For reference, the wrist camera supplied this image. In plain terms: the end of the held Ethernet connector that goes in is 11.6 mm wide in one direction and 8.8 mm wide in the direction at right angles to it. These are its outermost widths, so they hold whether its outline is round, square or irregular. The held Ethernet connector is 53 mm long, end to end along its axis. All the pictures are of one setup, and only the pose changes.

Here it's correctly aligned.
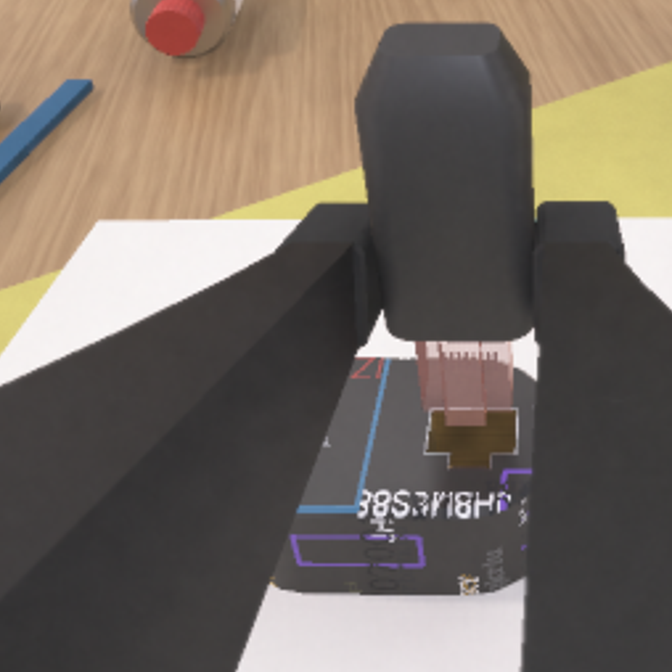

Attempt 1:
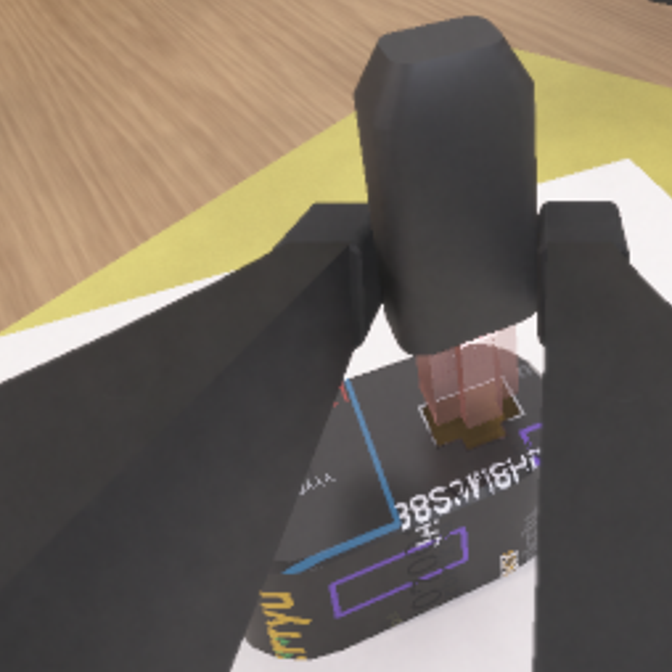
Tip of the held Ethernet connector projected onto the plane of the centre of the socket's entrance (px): (470, 410)

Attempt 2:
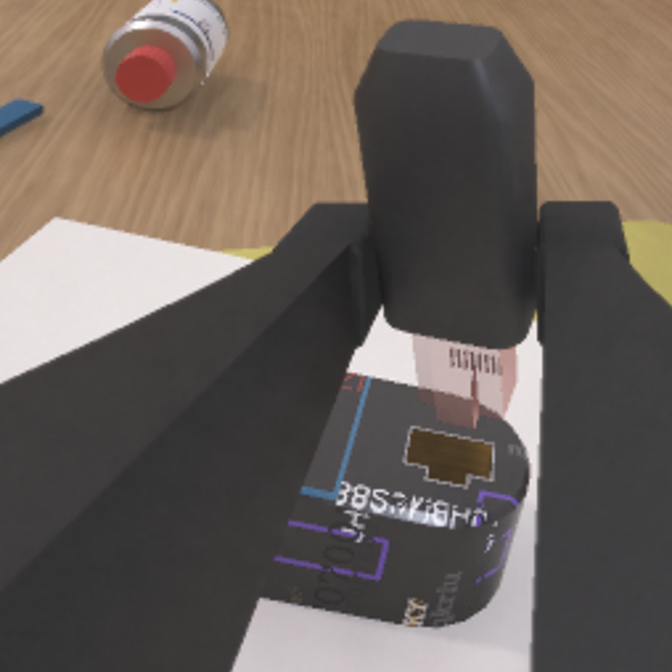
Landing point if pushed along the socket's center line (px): (449, 467)

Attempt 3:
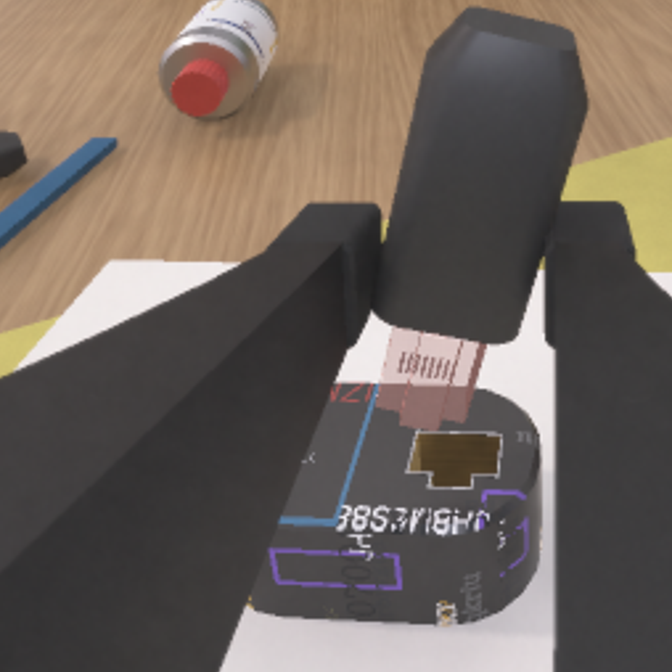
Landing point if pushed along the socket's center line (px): (427, 468)

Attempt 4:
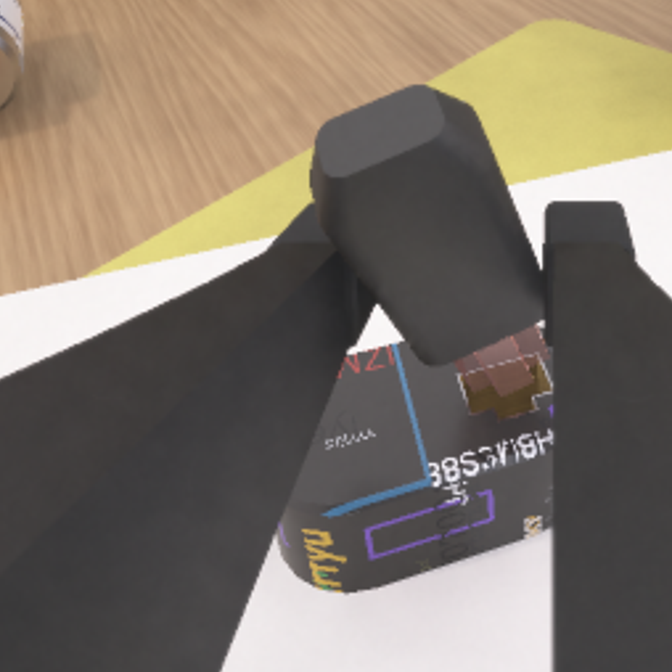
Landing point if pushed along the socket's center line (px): (506, 383)

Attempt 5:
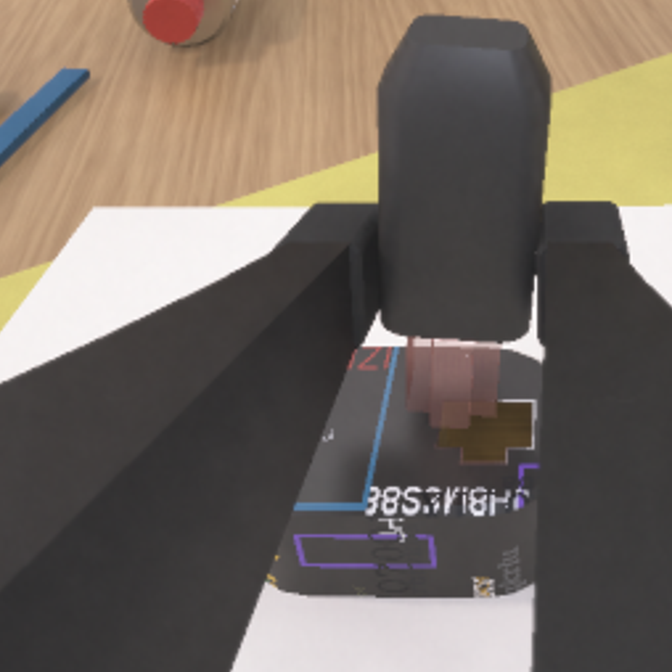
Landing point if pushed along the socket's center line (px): (454, 403)

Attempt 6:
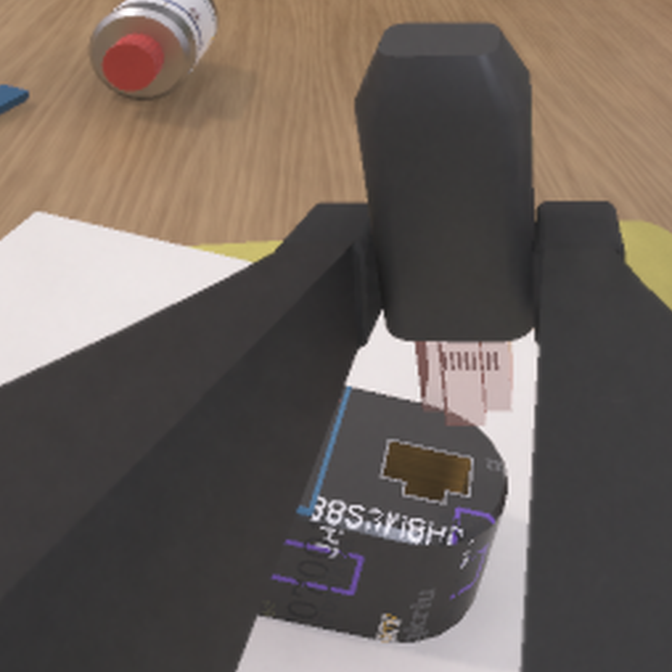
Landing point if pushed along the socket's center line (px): (443, 479)

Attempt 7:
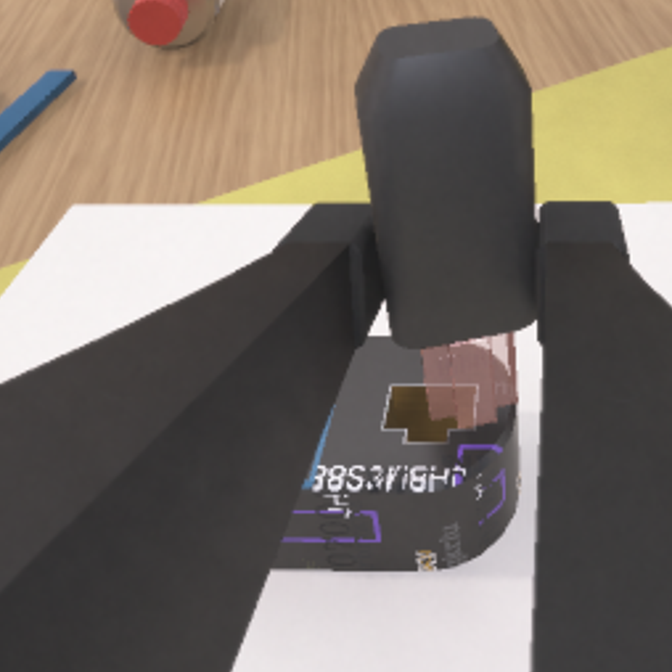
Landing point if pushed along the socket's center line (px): (472, 417)
